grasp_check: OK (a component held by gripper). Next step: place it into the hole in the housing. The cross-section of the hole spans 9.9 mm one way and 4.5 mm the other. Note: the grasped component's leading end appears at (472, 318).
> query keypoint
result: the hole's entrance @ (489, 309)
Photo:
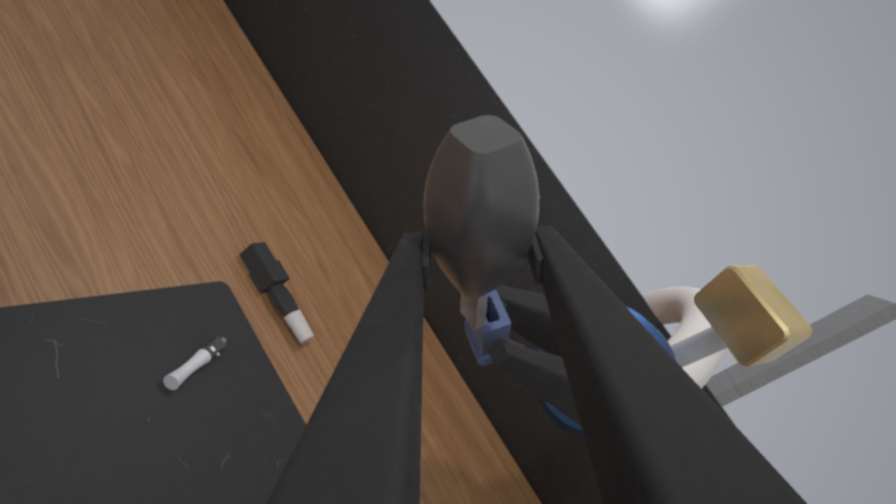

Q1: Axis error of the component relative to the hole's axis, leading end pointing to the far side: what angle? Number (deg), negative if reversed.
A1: -12
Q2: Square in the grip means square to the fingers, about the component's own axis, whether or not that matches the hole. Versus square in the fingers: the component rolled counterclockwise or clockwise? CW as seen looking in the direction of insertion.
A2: Counterclockwise
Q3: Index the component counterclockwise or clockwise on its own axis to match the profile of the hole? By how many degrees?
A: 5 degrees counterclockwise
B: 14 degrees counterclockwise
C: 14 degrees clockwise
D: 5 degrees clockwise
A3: C
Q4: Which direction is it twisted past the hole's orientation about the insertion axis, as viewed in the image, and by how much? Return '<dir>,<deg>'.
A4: counterclockwise,14
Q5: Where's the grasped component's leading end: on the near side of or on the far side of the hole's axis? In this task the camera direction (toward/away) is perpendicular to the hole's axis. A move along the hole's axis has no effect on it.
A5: Near side
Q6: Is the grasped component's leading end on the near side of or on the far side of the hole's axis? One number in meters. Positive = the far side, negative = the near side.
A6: -0.0102
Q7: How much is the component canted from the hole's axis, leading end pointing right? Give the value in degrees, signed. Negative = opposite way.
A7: -2
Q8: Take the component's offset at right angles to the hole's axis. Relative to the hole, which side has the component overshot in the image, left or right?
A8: Left
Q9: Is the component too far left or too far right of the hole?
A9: left
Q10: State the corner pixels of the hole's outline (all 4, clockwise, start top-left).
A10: (478, 299), (490, 295), (500, 319), (488, 323)
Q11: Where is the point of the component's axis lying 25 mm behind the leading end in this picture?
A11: (476, 263)
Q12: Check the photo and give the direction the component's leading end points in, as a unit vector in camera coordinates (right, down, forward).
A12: [-0.01, 0.72, 0.70]
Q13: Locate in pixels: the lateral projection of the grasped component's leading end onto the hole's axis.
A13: (490, 291)
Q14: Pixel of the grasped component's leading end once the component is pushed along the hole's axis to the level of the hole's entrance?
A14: (472, 334)
